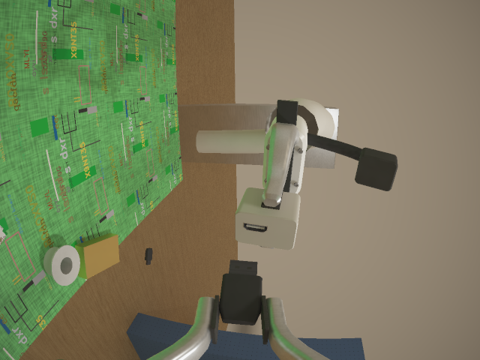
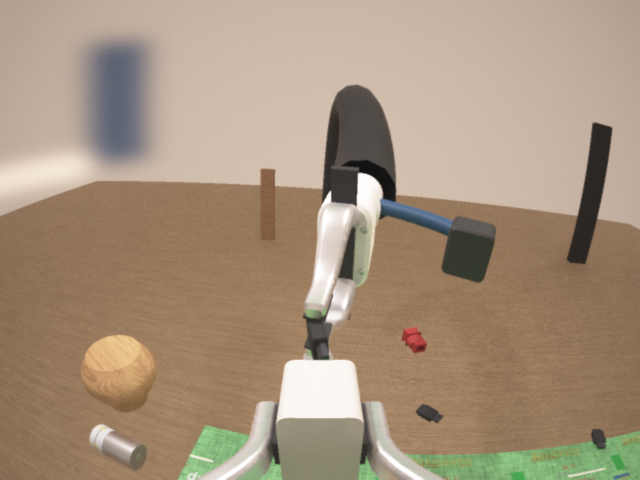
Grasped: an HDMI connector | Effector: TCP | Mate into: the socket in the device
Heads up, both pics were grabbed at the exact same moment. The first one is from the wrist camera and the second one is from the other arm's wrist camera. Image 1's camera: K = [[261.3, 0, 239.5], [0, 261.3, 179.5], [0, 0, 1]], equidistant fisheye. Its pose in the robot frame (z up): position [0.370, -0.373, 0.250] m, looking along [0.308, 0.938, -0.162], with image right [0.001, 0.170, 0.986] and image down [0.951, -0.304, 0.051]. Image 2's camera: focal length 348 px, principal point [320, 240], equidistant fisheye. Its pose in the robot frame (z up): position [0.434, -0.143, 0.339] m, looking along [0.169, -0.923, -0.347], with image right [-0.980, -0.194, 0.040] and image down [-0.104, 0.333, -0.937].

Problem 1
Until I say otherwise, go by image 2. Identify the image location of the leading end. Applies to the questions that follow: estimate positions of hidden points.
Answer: [325, 366]
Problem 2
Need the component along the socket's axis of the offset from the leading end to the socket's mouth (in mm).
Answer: 30 mm
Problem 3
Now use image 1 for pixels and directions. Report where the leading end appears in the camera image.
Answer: [243, 262]
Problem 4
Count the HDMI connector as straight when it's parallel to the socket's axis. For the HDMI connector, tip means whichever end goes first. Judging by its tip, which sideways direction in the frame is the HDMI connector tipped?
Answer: Left
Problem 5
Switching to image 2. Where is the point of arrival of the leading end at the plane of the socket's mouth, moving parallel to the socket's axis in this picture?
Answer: [326, 410]
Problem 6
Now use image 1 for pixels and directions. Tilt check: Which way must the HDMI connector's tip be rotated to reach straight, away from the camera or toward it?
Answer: The tip must be rotated 9° away from the camera.
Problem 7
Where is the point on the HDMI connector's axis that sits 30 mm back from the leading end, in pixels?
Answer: [239, 316]
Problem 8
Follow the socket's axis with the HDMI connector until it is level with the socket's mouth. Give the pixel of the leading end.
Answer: [255, 227]
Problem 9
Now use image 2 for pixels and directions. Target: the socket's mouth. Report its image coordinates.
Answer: [325, 410]
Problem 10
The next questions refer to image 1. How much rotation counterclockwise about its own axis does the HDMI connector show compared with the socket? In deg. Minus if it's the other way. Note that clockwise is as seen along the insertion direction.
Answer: -4
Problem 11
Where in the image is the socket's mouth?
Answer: [255, 228]
